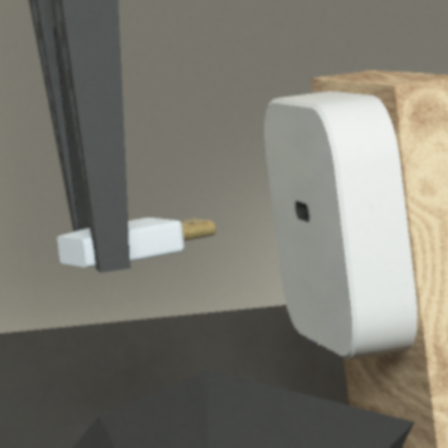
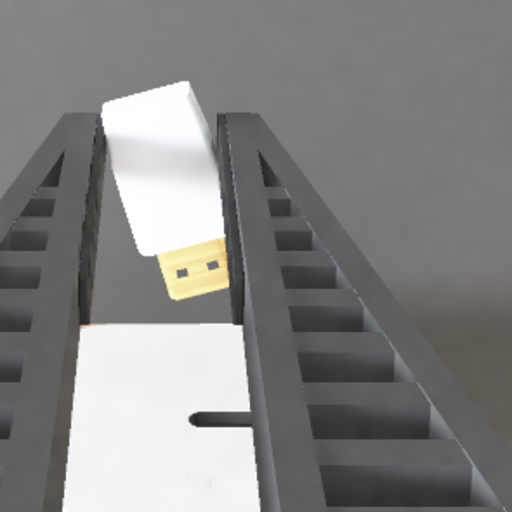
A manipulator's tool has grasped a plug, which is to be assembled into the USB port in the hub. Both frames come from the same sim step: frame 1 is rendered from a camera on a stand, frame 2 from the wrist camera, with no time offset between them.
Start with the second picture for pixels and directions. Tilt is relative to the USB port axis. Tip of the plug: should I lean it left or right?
Left.

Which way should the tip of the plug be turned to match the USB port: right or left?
Left

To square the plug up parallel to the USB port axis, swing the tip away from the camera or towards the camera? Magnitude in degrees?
1° towards
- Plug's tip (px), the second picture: (205, 288)
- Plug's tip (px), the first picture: (204, 227)
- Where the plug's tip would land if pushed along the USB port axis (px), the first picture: (306, 212)
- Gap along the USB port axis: 17.5 mm
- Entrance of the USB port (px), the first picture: (302, 211)

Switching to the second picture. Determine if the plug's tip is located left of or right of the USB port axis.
Left
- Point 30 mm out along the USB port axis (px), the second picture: (229, 190)
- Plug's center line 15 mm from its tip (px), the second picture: (169, 174)
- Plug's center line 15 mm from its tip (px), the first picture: (124, 241)
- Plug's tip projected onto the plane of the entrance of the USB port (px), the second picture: (203, 419)
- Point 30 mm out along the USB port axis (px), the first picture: (128, 236)
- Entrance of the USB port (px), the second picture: (226, 419)
